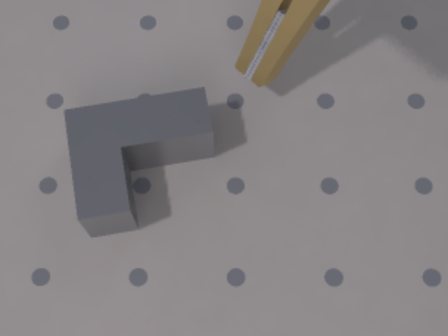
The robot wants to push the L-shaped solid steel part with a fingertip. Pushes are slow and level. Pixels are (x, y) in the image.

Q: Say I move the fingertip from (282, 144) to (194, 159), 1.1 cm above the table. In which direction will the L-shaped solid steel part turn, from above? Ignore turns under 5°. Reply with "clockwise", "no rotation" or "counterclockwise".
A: no rotation
